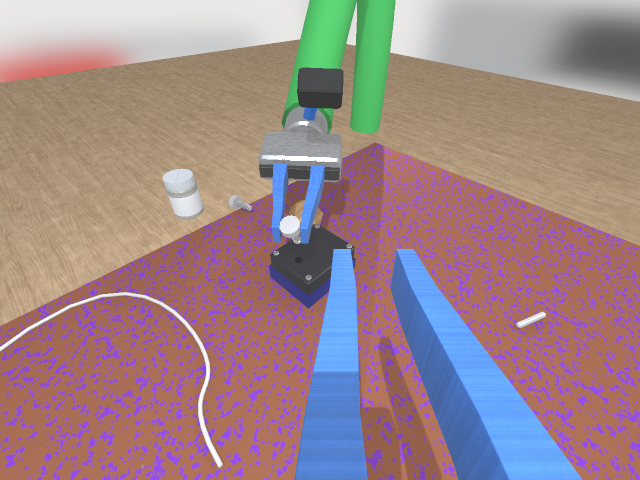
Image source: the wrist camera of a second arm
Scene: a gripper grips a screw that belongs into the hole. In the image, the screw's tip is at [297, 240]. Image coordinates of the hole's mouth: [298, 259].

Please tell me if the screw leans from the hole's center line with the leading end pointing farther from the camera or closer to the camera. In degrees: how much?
Farther, 20 degrees

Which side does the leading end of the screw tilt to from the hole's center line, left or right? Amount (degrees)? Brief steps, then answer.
Leading end at [297, 240]
30 mm back along its center line: [289, 225]
If it were straight, that would be at [296, 215]
The difference has a component of 7.1 px left
At about 1.12 px/mm, that's 7.1 / 1.12 = 6.3 mm
Its top leans asin(6.3 / 30) = 12° that way, so its leading end points right
Answer: Right, 12 degrees

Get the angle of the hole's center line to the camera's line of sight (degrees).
44 degrees

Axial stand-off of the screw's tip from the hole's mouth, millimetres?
25.7 mm

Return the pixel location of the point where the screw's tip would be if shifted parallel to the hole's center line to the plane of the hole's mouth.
[298, 258]
